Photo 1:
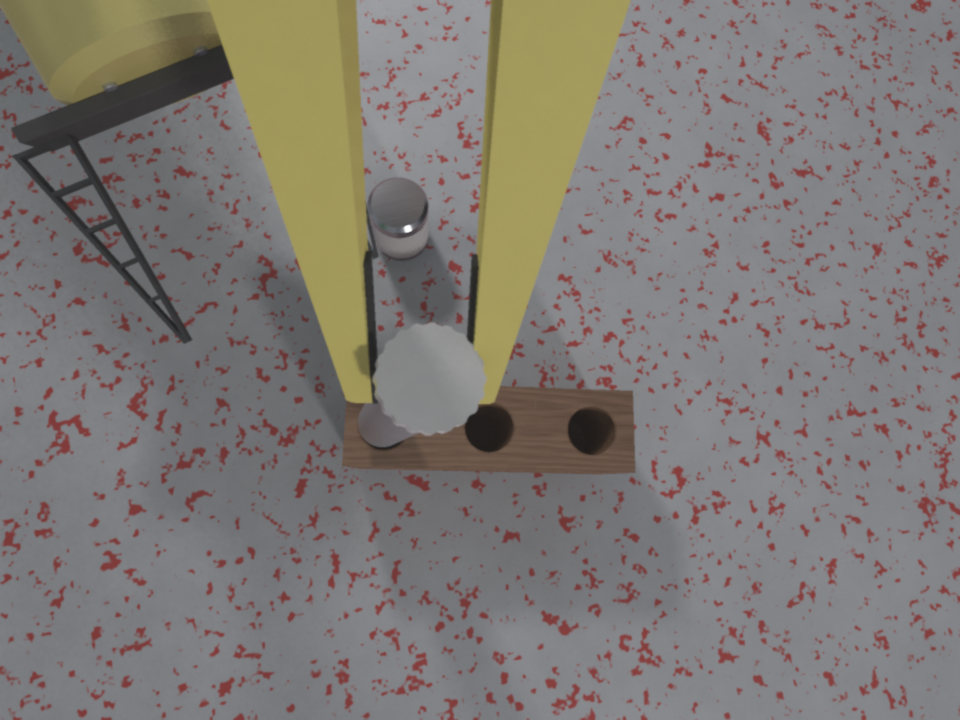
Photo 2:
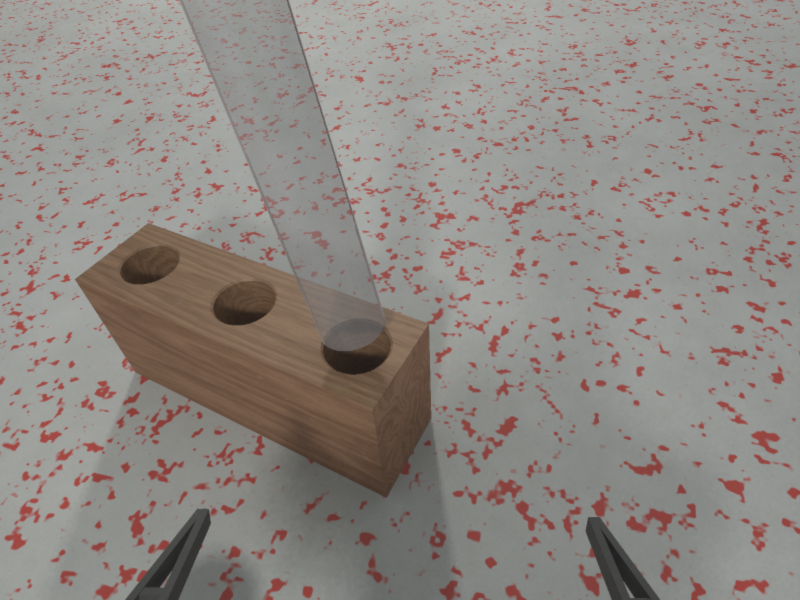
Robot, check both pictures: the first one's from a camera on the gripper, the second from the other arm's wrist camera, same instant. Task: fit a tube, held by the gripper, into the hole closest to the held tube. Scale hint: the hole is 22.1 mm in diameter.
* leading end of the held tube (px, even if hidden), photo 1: (382, 422)
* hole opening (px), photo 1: (383, 424)
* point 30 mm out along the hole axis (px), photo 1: (377, 417)
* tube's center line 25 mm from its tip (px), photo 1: (388, 416)
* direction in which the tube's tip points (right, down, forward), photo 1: [-0.25, 0.19, 0.95]
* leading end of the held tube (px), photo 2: (353, 328)
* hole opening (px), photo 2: (356, 345)
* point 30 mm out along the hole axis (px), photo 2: (345, 278)
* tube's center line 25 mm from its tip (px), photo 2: (331, 266)
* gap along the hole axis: 8 mm
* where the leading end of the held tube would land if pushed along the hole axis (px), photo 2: (356, 345)
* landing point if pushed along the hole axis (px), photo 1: (384, 424)
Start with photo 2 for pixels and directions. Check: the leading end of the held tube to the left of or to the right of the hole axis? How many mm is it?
0 mm
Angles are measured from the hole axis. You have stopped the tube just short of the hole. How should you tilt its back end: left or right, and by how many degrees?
Right, 7°
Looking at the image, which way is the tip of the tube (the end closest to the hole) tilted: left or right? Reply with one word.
right
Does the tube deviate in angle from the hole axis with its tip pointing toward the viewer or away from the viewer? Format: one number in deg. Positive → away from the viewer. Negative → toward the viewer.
-6
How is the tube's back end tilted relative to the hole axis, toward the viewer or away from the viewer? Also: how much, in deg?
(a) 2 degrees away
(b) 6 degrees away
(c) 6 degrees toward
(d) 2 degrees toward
b
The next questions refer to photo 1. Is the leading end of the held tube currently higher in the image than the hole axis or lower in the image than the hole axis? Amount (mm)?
0 mm
